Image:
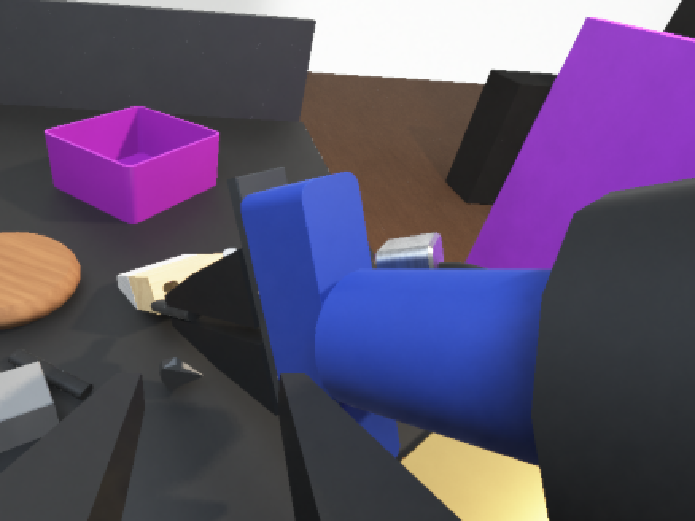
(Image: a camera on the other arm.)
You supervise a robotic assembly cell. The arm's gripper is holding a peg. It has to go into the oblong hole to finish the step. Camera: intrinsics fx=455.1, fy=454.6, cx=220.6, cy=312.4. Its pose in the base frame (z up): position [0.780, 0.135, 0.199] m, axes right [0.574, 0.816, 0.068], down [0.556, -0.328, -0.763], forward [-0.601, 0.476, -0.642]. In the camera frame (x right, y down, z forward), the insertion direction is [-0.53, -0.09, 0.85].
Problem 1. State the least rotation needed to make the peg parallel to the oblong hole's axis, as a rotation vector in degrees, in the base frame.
[-2, 0, 3]
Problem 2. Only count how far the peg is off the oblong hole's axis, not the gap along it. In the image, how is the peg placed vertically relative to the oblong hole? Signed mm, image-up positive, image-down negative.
-12 mm
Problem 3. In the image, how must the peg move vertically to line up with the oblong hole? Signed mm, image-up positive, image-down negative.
+12 mm
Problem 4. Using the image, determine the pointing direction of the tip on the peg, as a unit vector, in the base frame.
[-0.85, 0.06, -0.52]
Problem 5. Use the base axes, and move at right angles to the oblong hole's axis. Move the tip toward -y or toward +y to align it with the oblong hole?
+y
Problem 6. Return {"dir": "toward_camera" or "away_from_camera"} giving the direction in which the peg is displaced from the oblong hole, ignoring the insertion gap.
{"dir": "toward_camera"}
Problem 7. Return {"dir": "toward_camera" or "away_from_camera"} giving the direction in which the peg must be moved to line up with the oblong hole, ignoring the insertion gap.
{"dir": "away_from_camera"}
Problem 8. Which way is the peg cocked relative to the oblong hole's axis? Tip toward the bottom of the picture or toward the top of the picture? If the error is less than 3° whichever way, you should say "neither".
neither
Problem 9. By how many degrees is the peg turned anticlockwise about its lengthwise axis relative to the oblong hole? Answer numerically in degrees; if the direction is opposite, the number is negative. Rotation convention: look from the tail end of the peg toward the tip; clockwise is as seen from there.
0.0
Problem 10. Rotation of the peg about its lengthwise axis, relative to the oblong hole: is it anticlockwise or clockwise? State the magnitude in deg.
0.0°
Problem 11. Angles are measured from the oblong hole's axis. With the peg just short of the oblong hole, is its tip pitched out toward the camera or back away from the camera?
Back away from the camera
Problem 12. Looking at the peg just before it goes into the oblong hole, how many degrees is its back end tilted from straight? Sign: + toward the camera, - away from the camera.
+3.2°
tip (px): (158, 305)
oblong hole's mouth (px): (171, 287)
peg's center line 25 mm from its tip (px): (175, 309)
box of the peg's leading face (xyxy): [150, 298, 166, 311]
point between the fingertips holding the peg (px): (175, 307)
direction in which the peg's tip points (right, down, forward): [-0.48, -0.10, 0.87]
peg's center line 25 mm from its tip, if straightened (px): (177, 308)
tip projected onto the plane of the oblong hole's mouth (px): (155, 304)
